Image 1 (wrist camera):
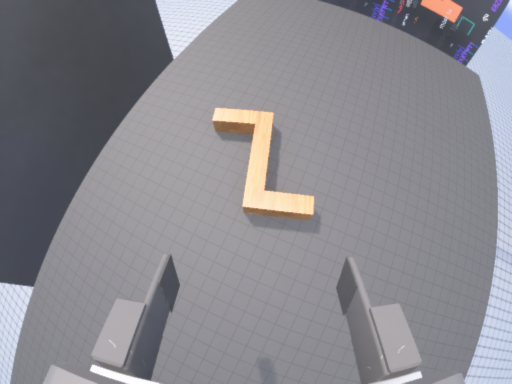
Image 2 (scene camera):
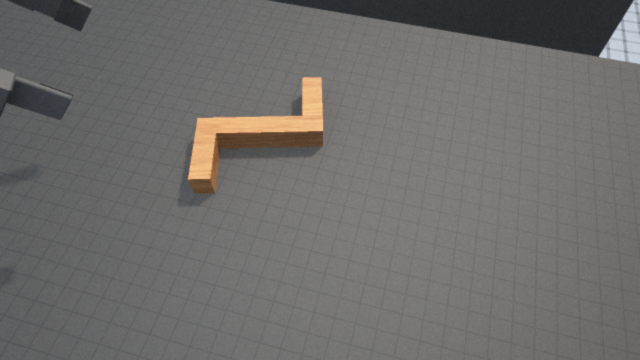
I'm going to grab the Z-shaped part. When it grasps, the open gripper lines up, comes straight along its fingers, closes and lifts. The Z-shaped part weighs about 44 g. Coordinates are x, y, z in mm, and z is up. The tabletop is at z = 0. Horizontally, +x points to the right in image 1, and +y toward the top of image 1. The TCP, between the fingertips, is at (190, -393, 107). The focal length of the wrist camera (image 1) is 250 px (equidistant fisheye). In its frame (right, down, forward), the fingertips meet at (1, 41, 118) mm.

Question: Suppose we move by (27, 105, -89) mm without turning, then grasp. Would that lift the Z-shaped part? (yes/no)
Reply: yes

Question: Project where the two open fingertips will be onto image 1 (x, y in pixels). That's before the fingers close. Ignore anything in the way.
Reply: (242, 164) and (328, 166)

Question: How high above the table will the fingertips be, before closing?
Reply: 19 mm

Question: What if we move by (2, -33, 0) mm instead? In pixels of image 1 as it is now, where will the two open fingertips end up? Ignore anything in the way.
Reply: (177, 334) and (345, 336)

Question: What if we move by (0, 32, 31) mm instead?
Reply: (159, 189) and (357, 192)

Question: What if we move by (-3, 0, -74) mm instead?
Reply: (201, 275) and (307, 277)

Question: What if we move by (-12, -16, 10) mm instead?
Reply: (144, 298) and (324, 306)

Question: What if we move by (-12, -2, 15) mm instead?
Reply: (141, 270) and (325, 278)

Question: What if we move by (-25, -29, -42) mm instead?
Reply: (158, 311) and (283, 320)

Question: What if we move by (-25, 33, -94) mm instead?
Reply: (184, 239) and (277, 242)

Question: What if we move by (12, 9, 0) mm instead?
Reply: (198, 254) and (360, 254)
